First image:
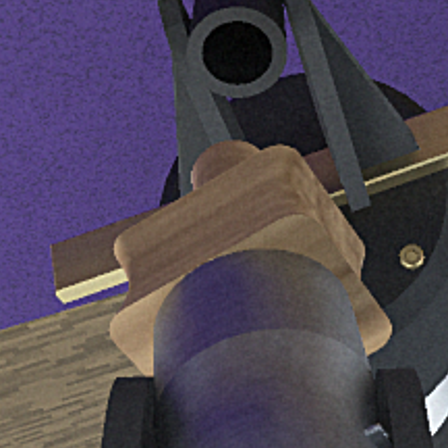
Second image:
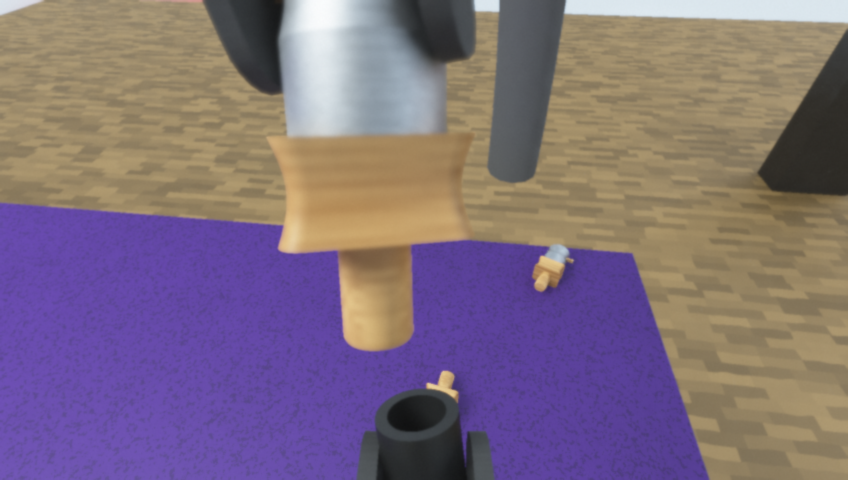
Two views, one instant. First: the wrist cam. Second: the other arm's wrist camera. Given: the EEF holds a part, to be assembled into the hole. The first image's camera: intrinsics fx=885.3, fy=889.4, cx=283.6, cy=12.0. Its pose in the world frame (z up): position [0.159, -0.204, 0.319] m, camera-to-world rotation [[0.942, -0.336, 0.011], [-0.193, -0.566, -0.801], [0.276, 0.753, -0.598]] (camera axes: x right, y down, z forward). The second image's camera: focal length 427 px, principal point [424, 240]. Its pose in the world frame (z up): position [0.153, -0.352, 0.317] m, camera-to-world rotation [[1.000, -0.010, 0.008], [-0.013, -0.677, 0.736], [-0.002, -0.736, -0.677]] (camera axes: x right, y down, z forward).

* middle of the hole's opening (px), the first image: [237, 53]
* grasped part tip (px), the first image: [230, 172]
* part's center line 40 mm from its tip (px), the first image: [265, 403]
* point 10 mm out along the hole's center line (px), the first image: [236, 84]
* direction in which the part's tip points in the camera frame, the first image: [-0.14, -0.40, 0.91]
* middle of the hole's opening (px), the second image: [416, 412]
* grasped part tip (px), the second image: [379, 334]
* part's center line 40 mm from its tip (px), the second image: [365, 58]
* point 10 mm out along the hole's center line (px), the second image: [409, 362]
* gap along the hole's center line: 20 mm
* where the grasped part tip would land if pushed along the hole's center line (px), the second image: [396, 443]
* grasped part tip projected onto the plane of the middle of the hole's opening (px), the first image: [233, 101]

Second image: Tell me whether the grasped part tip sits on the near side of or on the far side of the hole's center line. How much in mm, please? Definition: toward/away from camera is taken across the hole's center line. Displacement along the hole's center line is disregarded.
near side, 7 mm

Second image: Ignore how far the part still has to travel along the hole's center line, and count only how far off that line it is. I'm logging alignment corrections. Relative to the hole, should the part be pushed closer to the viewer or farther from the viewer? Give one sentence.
It should be pushed farther from the viewer.

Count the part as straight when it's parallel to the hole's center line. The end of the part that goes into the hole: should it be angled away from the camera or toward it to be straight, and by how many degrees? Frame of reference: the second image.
Toward the camera, 2°

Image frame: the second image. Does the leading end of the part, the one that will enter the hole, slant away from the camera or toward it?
away

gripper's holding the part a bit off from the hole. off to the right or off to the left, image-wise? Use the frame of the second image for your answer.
to the left

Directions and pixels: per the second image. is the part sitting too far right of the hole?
no

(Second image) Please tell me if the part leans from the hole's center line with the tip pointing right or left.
left

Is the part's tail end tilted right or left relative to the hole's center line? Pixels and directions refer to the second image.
right

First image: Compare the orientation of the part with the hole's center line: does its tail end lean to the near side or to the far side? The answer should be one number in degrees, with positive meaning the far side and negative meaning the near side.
-1
